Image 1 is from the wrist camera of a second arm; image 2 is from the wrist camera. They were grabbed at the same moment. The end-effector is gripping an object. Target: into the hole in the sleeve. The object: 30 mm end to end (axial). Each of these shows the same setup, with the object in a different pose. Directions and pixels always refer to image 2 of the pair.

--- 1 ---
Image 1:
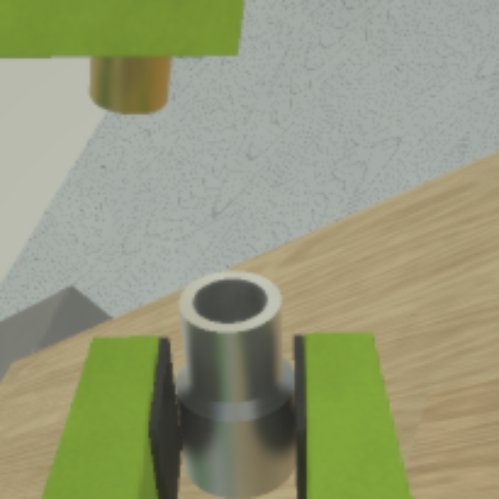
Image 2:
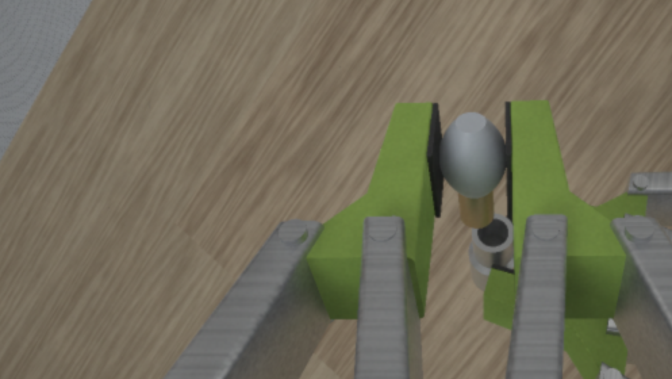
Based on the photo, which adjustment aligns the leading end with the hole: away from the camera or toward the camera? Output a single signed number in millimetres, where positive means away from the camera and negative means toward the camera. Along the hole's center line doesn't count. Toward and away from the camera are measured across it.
8

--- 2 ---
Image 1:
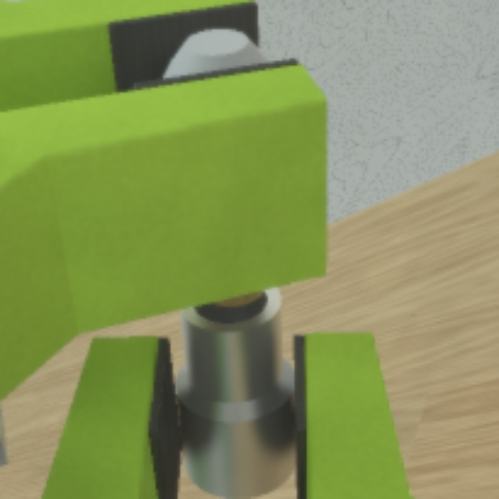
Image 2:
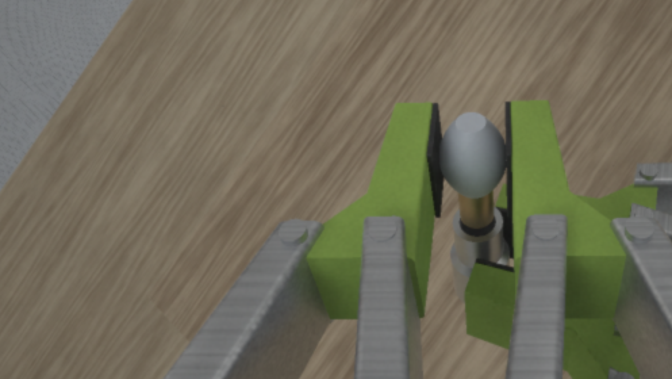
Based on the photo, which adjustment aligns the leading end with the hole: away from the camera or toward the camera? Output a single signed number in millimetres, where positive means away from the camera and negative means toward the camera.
0

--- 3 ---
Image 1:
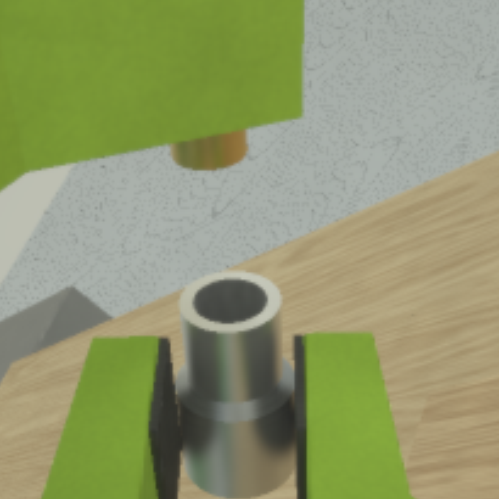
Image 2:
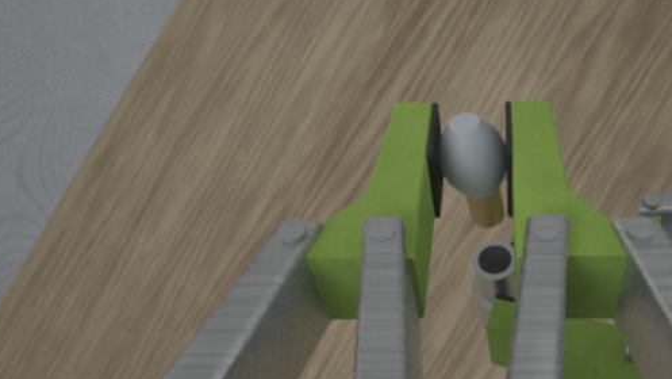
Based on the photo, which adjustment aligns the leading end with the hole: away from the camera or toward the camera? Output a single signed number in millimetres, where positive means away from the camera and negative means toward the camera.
1

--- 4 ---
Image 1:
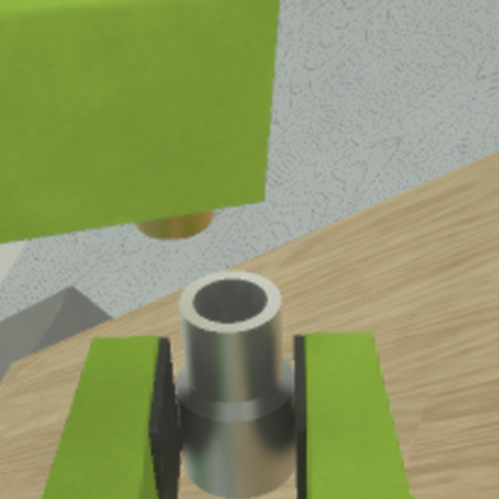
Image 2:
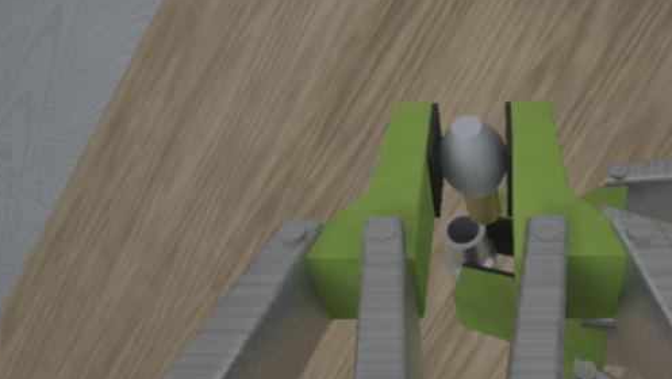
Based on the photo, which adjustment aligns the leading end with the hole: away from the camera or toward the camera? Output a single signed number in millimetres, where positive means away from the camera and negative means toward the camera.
9

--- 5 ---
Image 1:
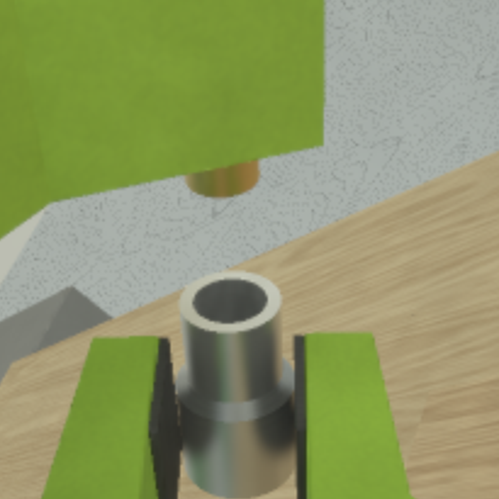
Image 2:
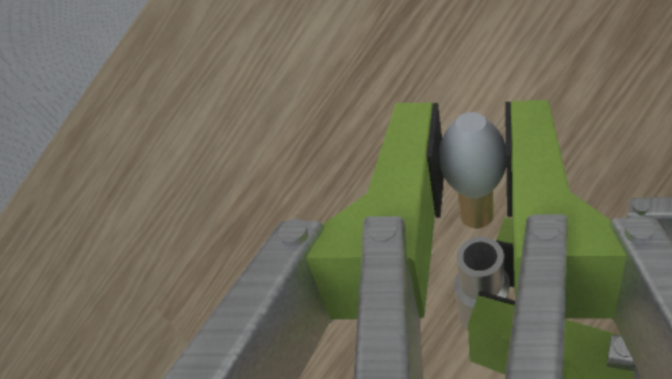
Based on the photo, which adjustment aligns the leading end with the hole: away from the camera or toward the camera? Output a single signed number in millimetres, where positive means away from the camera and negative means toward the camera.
0

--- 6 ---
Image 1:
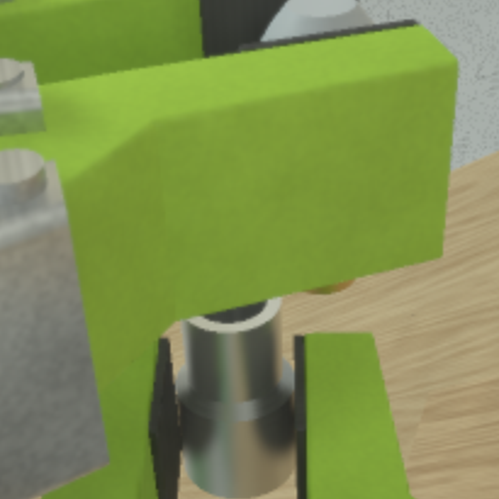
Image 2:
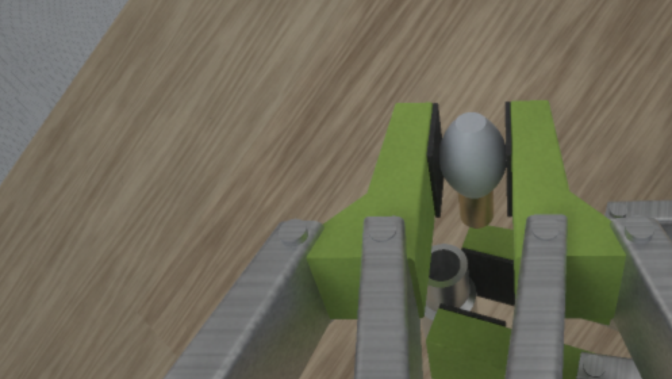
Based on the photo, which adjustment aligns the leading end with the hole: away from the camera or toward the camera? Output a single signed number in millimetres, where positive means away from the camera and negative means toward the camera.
-7
